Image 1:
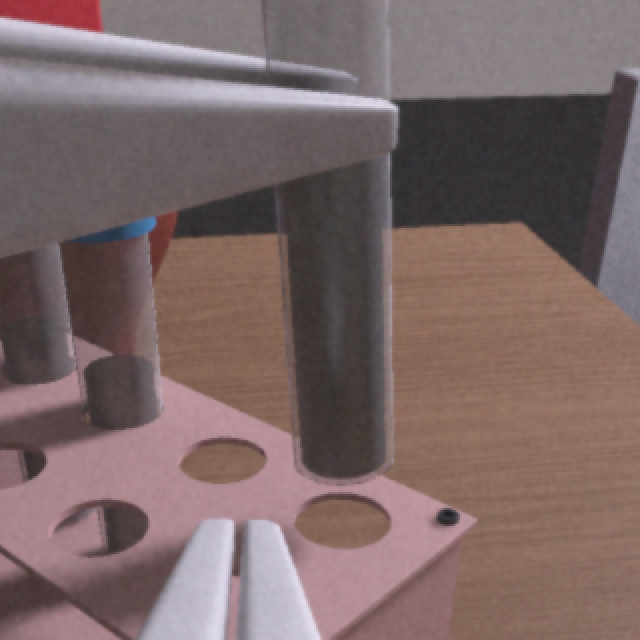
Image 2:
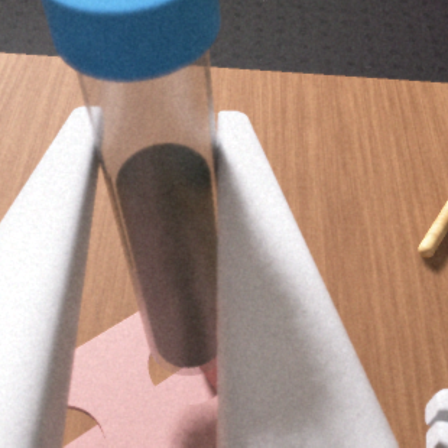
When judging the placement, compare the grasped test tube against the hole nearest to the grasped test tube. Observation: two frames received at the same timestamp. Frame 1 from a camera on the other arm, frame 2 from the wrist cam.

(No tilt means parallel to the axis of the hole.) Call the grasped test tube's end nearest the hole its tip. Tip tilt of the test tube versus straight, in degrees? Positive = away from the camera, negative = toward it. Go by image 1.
-5.1°
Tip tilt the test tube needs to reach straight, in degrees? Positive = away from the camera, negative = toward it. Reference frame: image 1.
+5.1°
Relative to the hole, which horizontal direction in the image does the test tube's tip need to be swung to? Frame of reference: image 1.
Left
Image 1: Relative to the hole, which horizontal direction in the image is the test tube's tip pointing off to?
Right
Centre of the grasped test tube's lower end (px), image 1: x=343, y=464
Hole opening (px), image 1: x=342, y=519
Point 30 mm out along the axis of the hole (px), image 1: x=346, y=413
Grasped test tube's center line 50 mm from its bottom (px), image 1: x=335, y=253
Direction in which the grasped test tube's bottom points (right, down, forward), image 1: [0.06, 0.87, 0.49]
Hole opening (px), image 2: x=189, y=363
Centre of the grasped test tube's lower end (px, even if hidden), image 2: x=190, y=335
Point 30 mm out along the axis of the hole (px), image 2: x=192, y=307
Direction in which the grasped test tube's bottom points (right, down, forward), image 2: [0.07, 0.70, 0.71]
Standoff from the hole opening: 16.0 mm
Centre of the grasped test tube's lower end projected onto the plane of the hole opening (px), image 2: x=188, y=364
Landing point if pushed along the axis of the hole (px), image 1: x=341, y=519
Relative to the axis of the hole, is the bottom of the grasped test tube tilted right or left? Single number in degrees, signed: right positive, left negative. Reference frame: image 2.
6.0
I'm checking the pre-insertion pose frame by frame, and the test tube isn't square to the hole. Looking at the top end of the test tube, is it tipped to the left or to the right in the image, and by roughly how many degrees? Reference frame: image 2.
To the left, about 6.0°
